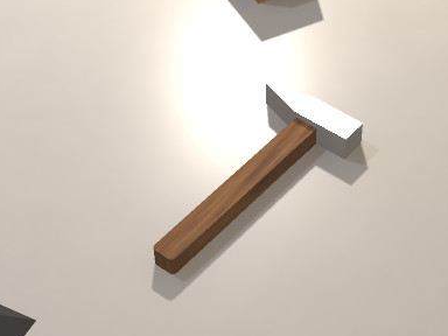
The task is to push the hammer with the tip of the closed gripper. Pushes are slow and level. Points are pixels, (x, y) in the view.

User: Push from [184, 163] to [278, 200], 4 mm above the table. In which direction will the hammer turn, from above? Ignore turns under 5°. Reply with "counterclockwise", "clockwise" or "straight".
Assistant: counterclockwise
